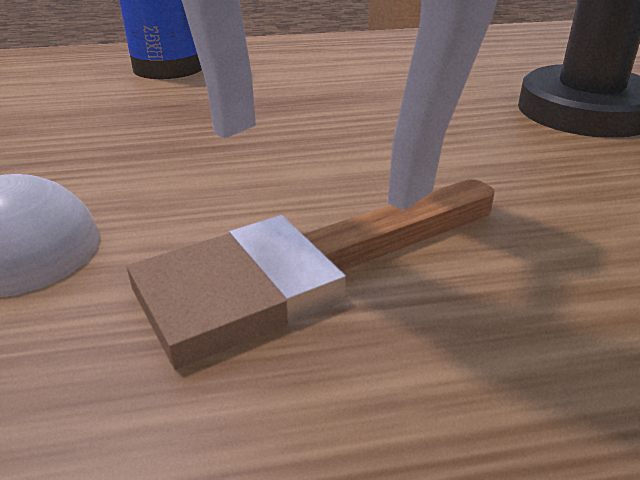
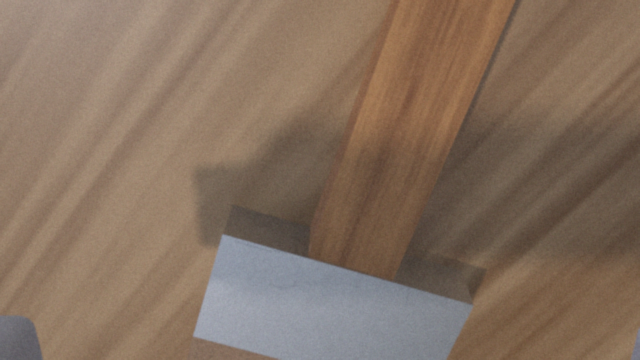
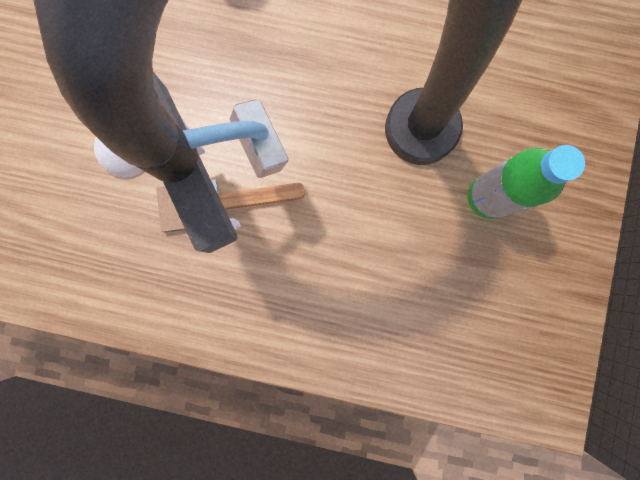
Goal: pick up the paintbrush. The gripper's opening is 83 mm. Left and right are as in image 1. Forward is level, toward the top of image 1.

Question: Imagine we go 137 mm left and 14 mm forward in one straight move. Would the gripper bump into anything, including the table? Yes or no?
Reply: No
